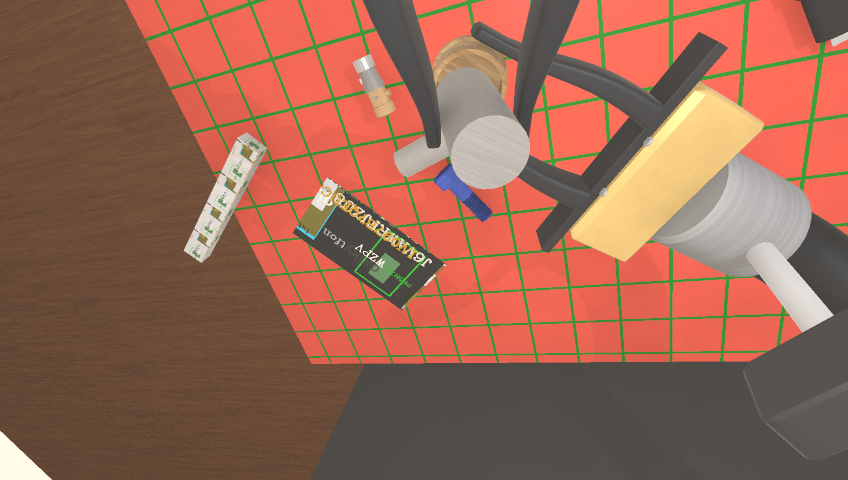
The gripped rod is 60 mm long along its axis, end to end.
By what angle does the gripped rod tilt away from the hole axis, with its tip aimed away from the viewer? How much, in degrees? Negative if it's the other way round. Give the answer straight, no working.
0
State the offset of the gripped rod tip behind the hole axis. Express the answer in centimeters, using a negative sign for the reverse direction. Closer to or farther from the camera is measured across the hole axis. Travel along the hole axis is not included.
0.2
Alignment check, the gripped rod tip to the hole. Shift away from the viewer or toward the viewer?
toward
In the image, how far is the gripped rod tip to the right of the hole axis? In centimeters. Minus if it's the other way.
-0.2
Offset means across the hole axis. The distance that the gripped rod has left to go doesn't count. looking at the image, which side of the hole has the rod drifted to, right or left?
left
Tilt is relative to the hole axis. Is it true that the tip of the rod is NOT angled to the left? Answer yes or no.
no
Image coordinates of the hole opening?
(468, 88)
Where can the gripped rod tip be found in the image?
(464, 98)
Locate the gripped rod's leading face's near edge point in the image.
(465, 67)
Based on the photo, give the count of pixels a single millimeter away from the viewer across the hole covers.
2.1
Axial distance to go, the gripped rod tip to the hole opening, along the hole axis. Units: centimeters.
0.9 cm
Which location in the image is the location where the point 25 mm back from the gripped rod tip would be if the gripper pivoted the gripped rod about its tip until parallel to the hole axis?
(464, 118)
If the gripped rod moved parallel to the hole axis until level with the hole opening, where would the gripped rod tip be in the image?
(464, 92)
